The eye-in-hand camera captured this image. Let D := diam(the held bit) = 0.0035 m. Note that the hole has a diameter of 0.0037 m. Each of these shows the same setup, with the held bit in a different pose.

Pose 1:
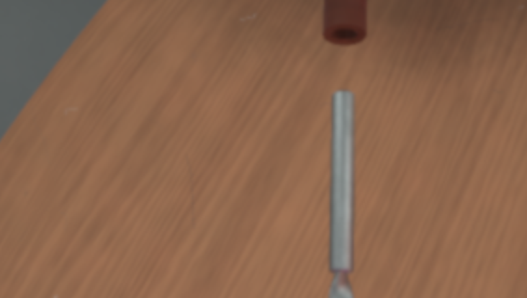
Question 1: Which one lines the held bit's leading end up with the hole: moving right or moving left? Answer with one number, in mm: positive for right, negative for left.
0

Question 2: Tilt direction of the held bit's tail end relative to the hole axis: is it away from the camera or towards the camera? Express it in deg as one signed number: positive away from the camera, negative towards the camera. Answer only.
0

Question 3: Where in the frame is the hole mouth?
(344, 35)

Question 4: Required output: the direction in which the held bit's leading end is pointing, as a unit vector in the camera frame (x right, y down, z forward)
[0.00, -0.95, 0.30]

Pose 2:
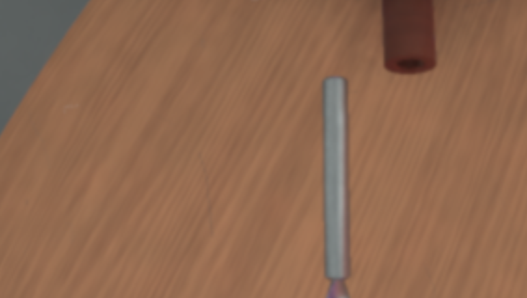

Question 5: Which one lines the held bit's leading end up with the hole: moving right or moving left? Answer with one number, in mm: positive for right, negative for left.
+10

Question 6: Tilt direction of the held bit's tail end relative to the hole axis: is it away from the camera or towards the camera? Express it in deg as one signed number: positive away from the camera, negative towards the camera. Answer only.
+7

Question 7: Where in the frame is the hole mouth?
(410, 65)

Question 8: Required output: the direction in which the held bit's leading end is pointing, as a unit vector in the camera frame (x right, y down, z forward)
[-0.01, -1.00, 0.10]

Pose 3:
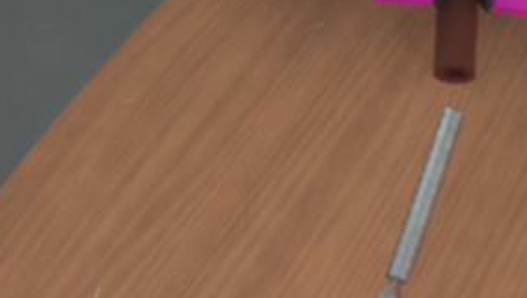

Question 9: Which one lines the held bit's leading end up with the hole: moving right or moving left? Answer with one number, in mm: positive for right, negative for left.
0

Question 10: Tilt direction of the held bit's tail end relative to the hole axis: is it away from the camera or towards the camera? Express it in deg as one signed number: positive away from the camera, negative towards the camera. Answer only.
-2

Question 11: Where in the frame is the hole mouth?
(454, 74)

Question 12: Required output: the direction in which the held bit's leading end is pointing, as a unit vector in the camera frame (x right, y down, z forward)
[0.34, -0.89, 0.30]

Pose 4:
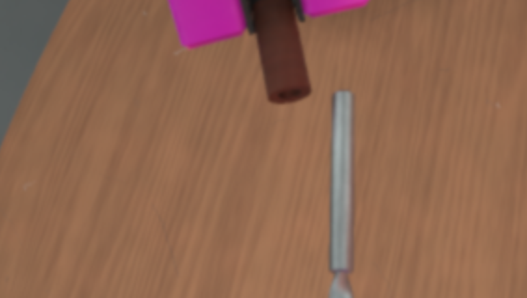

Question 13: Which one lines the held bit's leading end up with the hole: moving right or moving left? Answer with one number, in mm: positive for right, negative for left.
-8

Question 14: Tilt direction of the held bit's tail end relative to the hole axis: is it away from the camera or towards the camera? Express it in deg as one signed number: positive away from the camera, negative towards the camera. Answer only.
-4

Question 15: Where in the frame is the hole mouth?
(289, 95)

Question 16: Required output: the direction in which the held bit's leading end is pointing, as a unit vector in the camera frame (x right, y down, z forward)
[0.00, -0.95, 0.30]

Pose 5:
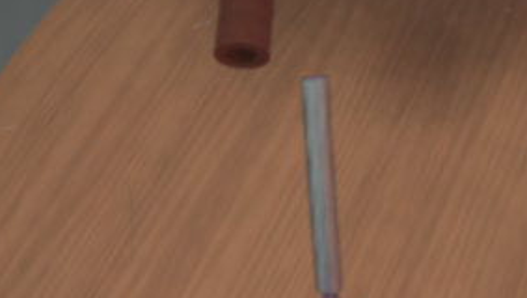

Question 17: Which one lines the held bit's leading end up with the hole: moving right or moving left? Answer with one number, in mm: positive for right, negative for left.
-9

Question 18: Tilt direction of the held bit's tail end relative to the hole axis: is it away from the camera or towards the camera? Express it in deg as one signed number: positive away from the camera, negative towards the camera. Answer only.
+23

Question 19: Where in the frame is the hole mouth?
(241, 56)

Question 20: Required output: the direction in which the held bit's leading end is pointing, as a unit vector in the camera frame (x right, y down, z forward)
[-0.06, -0.99, -0.10]

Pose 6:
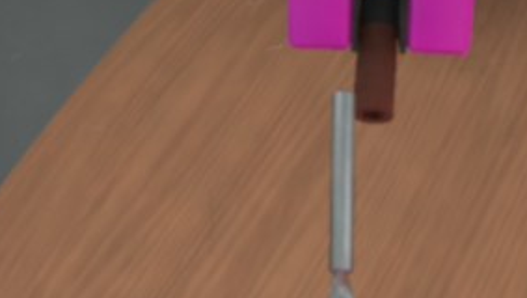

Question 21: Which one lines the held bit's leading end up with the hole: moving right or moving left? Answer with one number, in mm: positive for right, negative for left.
+5

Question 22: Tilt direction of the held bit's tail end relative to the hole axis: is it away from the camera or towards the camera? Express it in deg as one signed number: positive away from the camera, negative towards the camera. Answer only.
0

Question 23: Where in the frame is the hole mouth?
(372, 116)

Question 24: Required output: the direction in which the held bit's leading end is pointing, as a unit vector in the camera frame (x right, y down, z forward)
[0.00, -0.95, 0.30]

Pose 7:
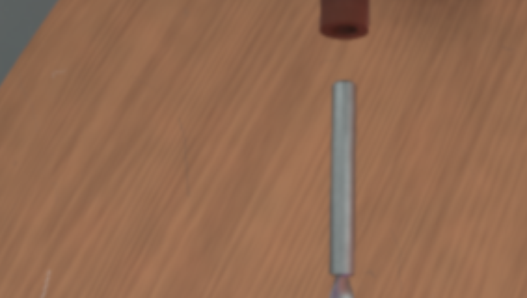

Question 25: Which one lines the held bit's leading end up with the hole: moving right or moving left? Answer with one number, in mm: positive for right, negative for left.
0

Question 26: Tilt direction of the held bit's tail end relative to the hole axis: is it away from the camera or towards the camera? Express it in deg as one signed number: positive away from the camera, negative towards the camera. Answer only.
0

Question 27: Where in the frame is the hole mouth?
(344, 31)

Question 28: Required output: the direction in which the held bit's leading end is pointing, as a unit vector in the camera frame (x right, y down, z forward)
[0.01, -0.98, 0.18]

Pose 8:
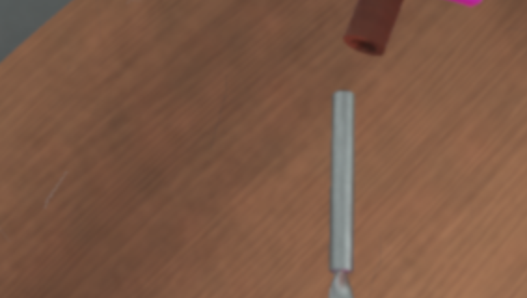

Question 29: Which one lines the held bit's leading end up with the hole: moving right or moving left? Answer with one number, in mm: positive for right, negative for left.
0

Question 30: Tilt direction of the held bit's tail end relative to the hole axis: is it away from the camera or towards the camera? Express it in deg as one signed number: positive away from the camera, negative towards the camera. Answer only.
-10

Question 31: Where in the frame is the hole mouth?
(363, 45)

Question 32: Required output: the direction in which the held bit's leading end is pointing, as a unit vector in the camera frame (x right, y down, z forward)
[0.00, -0.95, 0.30]
